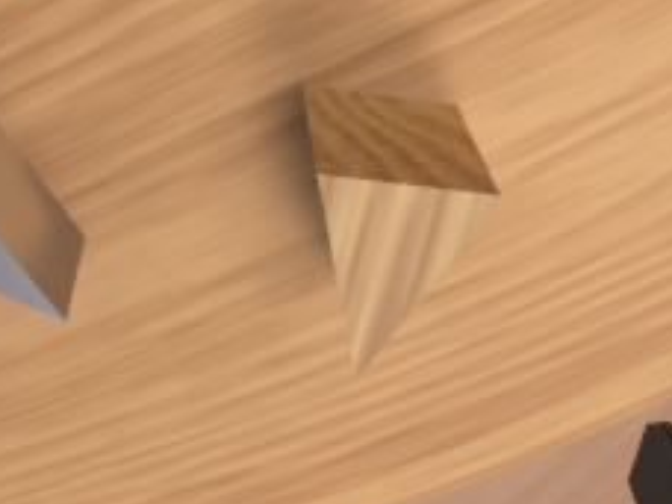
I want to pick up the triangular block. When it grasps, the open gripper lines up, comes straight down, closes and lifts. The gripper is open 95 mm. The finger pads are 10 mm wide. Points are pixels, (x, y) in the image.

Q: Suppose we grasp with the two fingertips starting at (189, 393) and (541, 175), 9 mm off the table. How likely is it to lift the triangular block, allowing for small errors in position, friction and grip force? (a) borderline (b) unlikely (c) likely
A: a
